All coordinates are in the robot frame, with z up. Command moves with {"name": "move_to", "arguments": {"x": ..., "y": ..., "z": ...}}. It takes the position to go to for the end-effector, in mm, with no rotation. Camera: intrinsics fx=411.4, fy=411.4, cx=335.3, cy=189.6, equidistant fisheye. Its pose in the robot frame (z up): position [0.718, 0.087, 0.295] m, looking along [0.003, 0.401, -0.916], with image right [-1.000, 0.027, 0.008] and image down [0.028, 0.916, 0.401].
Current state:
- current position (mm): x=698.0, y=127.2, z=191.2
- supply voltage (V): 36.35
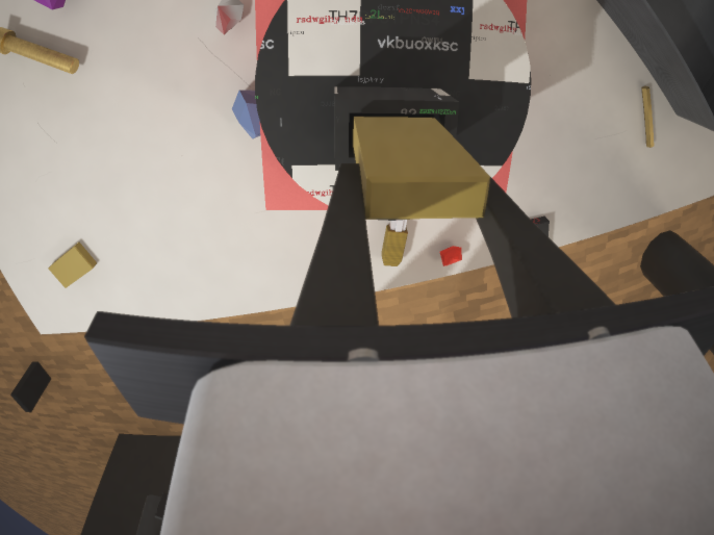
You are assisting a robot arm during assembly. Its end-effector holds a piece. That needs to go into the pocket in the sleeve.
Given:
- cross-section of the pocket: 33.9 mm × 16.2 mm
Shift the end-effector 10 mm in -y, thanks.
{"name": "move_to", "arguments": {"x": 698.0, "y": 117.2, "z": 191.2}}

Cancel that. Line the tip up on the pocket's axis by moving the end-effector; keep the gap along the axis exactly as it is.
{"name": "move_to", "arguments": {"x": 696.6, "y": 129.6, "z": 191.2}}
